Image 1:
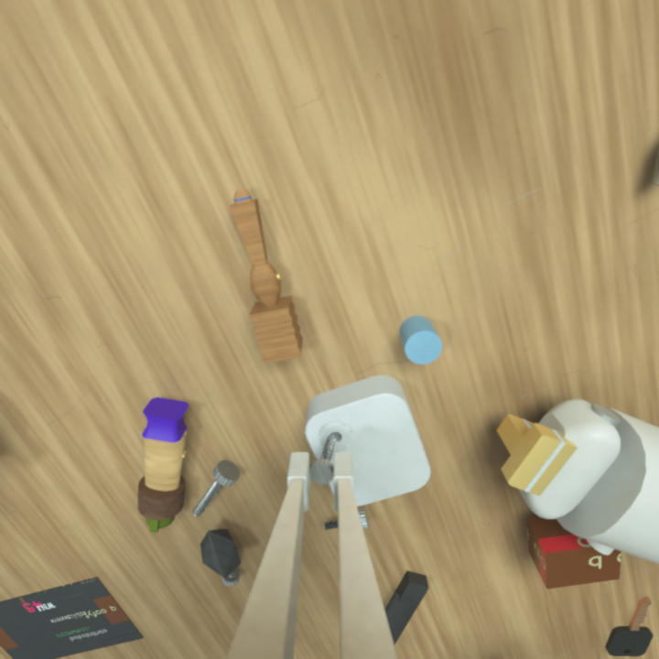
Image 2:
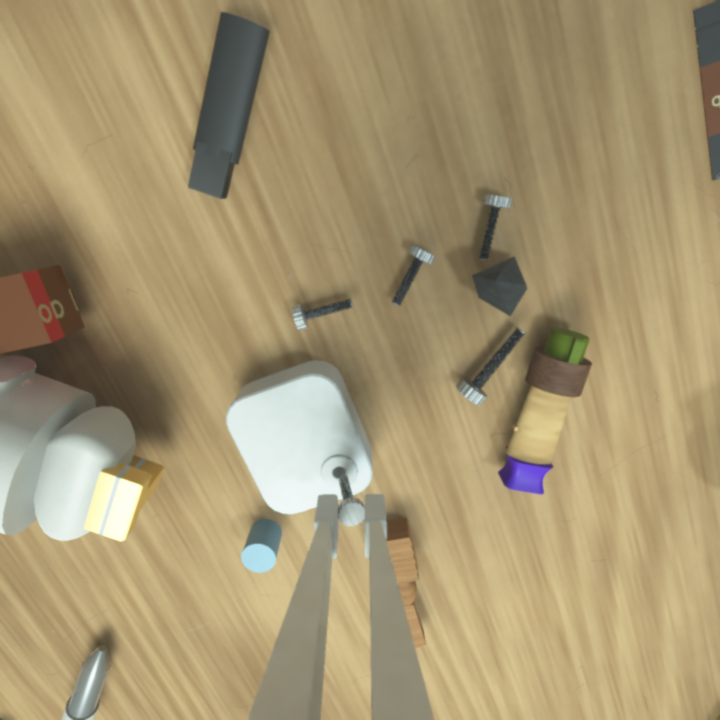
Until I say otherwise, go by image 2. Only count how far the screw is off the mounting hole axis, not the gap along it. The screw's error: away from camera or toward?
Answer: Away from the camera.

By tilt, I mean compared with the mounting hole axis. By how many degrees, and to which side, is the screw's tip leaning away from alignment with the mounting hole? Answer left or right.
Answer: 10.4 degrees, left

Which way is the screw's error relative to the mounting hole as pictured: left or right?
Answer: Right
